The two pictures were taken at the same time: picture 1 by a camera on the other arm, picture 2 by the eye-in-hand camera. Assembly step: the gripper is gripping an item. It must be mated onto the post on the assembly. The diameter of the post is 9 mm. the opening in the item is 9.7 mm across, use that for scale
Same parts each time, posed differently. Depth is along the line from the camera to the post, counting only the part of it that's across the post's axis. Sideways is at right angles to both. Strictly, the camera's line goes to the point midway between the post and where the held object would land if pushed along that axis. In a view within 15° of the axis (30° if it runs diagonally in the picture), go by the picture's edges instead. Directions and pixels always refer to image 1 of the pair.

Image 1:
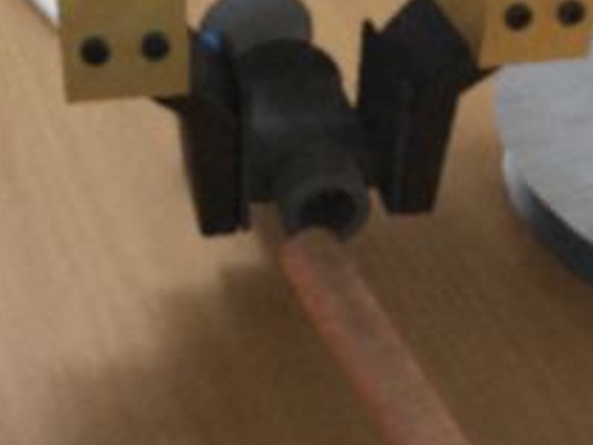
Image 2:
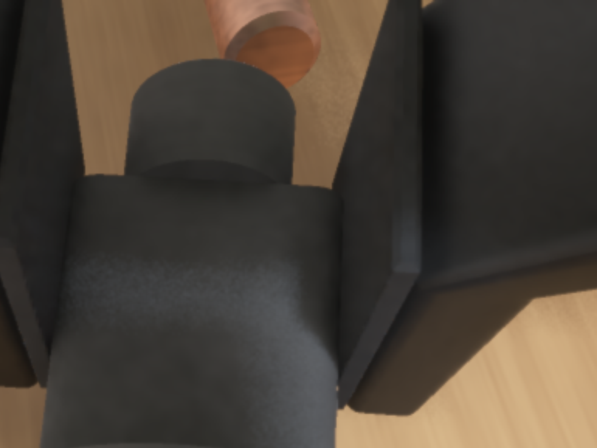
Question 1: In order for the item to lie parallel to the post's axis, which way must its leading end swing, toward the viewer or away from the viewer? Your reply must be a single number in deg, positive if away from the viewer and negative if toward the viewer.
16
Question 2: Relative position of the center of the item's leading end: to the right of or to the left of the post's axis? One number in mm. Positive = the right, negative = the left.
6
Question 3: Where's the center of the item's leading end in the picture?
(327, 213)

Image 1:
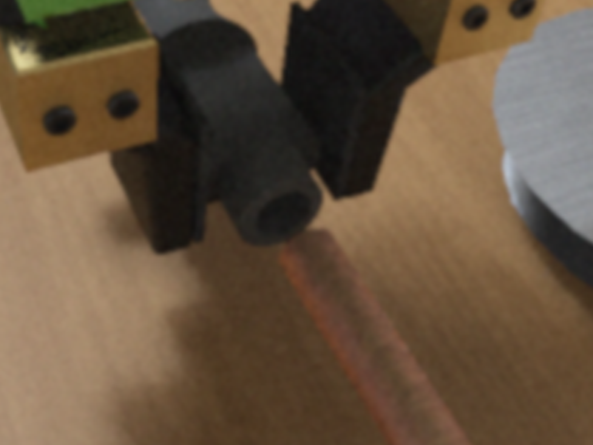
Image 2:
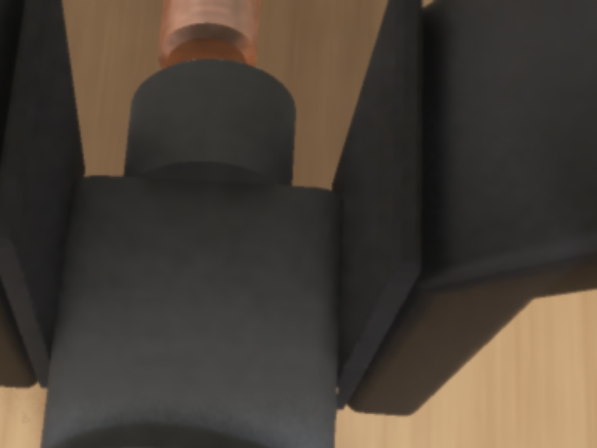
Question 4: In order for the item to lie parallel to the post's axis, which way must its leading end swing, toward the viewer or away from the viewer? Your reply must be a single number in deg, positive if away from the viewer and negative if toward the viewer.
0
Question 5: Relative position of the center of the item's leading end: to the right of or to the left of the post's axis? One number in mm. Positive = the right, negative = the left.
0
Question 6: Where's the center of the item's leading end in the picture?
(282, 214)

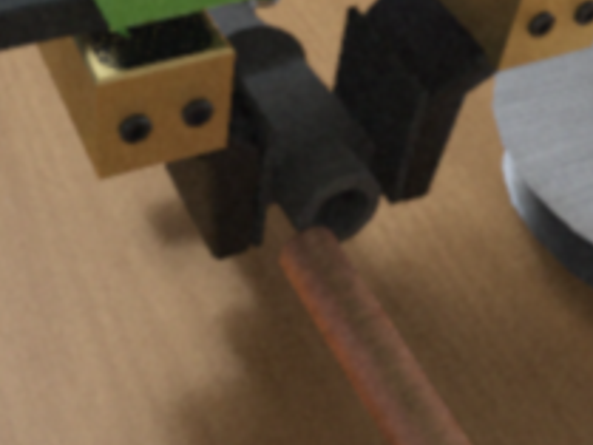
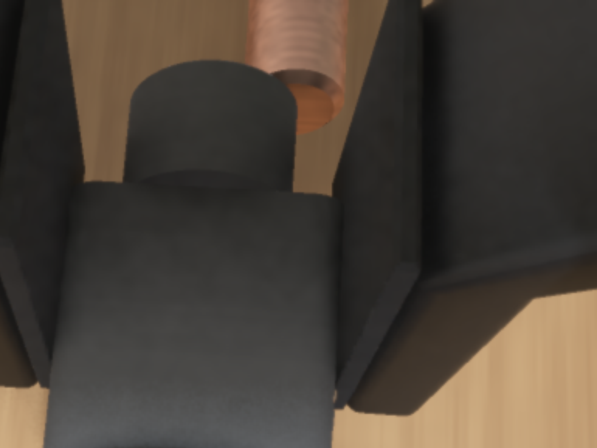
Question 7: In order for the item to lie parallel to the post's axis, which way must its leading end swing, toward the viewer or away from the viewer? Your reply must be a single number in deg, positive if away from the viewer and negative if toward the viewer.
4
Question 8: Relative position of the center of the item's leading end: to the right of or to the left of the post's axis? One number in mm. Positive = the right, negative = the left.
7
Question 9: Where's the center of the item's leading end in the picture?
(340, 213)

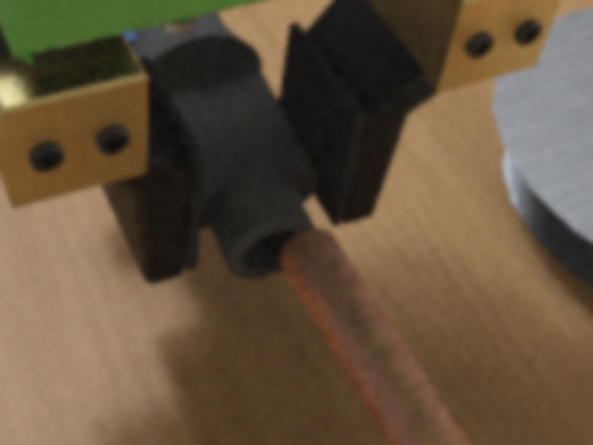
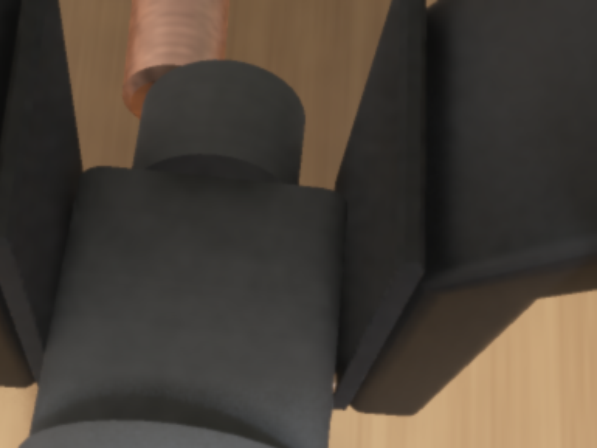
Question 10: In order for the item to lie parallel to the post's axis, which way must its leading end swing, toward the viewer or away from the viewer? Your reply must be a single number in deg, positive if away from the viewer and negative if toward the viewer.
-3
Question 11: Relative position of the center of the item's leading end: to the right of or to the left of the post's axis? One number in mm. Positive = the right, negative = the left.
-4
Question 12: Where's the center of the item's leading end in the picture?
(273, 250)
